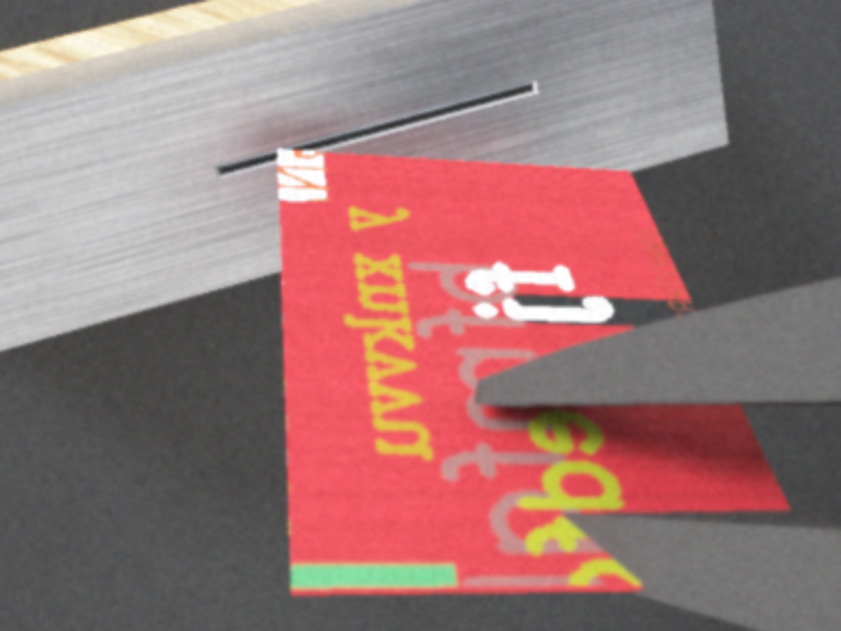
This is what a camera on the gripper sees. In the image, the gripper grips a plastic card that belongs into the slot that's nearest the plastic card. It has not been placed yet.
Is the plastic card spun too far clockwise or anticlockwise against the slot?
clockwise

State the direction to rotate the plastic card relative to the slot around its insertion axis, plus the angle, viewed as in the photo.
counterclockwise, 17°

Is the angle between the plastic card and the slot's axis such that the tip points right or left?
Right

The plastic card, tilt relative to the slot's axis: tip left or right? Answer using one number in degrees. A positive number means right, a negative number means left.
+6

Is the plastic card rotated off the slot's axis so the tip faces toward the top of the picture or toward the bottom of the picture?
Up

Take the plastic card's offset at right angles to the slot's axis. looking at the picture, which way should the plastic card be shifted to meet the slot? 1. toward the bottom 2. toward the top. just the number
2

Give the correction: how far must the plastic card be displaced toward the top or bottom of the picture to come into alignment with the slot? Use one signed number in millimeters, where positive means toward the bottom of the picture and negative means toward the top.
-2.0 mm
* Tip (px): [458, 162]
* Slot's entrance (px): [379, 129]
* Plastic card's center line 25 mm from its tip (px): [481, 252]
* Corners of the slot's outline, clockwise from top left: [224, 166], [527, 85], [529, 92], [226, 174]
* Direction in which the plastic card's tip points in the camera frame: [-0.14, -0.65, 0.75]

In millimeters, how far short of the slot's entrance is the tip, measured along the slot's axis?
Can't tell exactly from nearly end-on: roughly 8 to 29 mm. A look from the side would settle it.
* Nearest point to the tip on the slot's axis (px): [406, 152]
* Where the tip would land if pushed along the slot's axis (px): [427, 139]
